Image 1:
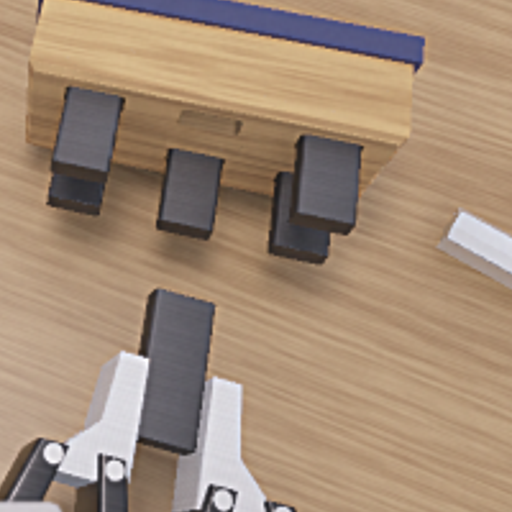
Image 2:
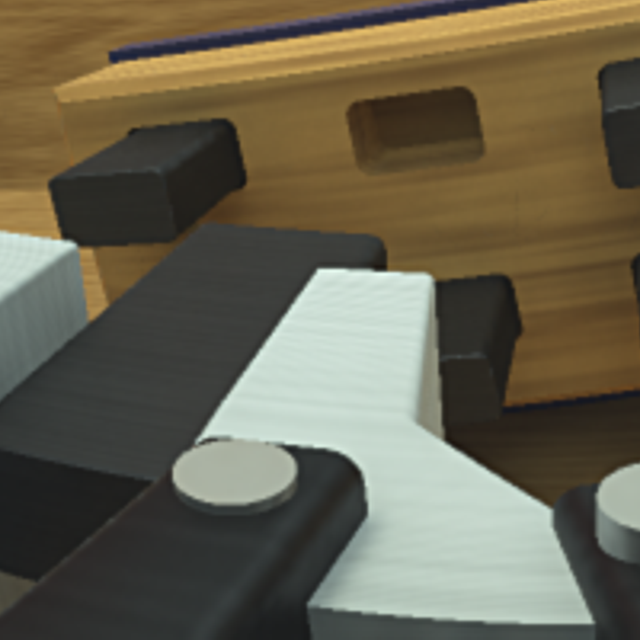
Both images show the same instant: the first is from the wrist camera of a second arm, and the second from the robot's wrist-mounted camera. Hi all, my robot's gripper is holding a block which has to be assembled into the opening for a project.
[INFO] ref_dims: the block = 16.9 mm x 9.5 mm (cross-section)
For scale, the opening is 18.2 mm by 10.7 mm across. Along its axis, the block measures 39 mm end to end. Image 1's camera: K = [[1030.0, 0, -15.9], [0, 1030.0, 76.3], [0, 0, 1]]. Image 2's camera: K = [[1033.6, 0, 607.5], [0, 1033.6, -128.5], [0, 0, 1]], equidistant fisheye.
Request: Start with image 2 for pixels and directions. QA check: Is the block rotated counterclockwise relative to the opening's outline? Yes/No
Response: No
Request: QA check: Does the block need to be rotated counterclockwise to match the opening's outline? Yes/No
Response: Yes
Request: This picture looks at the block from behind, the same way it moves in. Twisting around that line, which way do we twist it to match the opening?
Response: Counterclockwise.
